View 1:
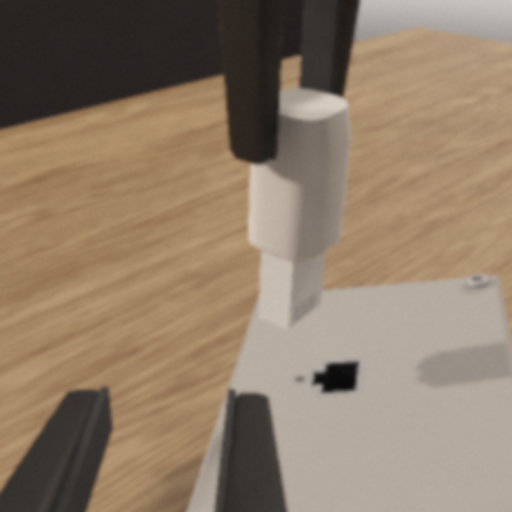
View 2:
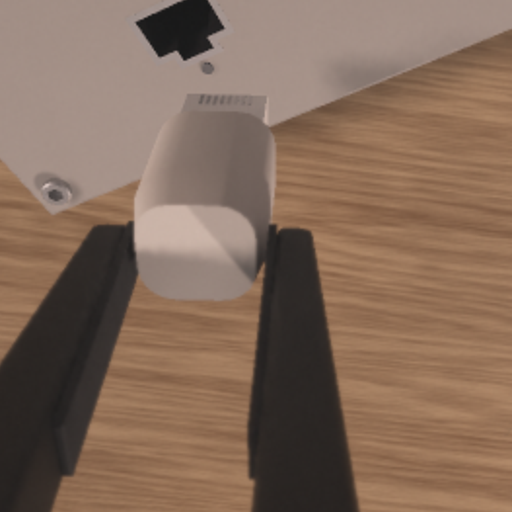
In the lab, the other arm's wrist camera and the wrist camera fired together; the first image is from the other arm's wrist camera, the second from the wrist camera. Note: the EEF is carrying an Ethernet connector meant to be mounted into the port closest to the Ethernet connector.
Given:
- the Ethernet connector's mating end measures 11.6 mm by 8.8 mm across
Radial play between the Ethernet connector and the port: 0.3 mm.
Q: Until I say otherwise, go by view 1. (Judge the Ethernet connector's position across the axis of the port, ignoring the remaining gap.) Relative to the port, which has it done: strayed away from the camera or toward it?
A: toward
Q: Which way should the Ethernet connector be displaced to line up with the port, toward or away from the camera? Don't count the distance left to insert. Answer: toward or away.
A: away
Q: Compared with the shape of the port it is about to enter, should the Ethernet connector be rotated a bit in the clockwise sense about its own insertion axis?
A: No
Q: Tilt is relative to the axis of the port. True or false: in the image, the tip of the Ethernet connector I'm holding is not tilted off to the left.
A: False
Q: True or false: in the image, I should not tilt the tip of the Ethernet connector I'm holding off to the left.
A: True
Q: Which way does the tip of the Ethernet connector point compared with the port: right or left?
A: Left
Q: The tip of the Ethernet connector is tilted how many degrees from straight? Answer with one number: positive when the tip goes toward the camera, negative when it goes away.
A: -5.6°
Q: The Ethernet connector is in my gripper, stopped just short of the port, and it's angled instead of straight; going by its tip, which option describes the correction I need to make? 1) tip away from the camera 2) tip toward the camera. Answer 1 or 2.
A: 2
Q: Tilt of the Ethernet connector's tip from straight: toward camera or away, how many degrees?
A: Away, 5.6°
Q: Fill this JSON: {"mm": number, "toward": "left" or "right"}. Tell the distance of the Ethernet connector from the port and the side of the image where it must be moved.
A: {"mm": 7.8, "toward": "right"}
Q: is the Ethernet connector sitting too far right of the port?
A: no
